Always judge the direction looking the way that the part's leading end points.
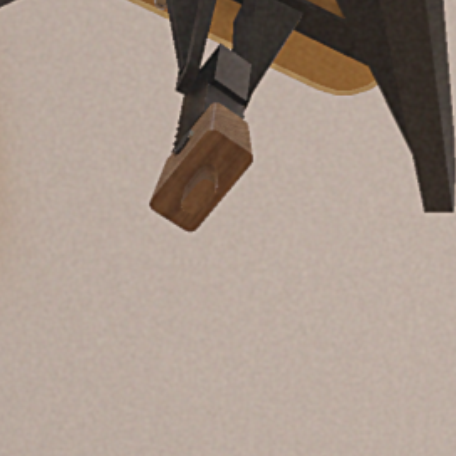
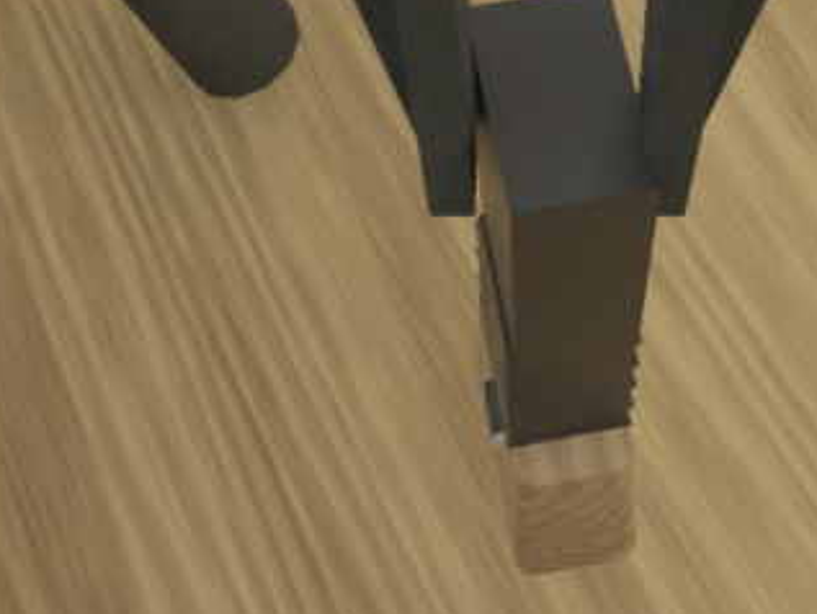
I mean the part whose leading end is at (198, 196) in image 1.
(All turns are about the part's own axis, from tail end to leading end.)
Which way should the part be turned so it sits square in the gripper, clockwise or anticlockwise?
clockwise

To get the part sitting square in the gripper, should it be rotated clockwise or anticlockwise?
clockwise

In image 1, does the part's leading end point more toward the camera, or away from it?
toward
